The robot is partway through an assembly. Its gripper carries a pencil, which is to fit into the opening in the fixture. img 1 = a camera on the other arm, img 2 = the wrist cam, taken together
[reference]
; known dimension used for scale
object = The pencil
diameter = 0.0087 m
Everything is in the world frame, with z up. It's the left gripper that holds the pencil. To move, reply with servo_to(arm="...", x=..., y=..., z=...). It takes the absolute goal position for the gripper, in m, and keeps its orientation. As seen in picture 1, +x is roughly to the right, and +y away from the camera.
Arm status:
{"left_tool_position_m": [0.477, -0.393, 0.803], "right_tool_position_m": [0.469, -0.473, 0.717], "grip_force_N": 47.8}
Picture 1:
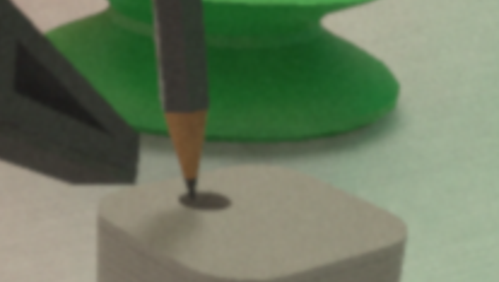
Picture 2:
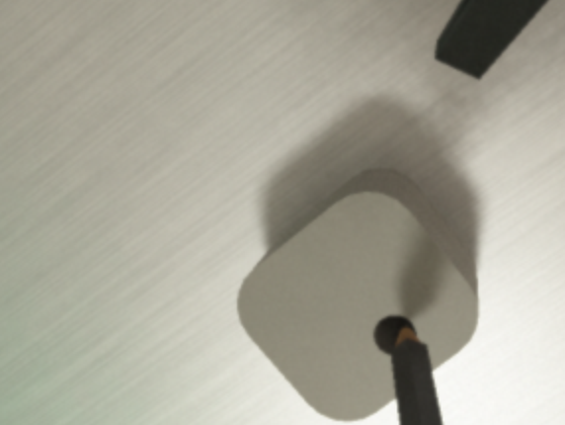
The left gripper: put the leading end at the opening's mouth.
servo_to(arm="left", x=0.480, y=-0.391, z=0.802)
